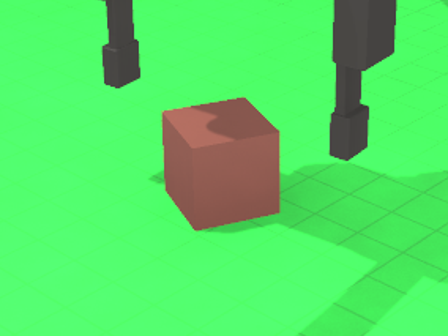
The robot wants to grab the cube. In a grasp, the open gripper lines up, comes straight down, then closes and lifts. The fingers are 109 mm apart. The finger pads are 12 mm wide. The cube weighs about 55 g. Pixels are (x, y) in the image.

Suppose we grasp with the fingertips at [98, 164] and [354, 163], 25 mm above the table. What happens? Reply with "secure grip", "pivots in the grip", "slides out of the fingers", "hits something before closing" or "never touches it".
secure grip
